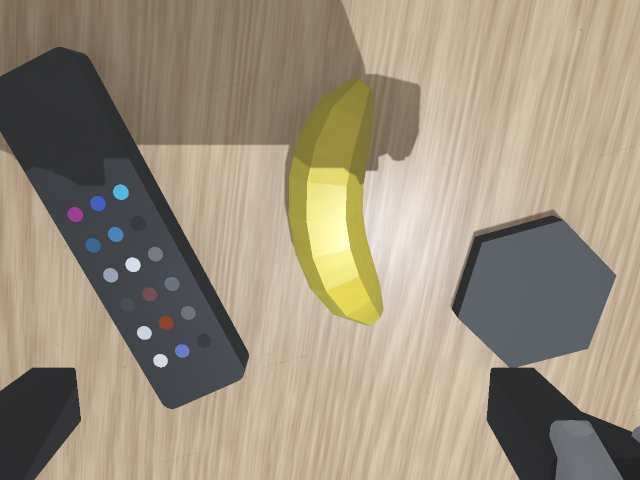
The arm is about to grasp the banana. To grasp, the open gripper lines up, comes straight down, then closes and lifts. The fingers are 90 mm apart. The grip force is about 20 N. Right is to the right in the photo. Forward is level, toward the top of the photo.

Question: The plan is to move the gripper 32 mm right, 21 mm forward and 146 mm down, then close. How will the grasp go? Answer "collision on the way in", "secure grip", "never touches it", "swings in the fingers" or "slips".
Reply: secure grip
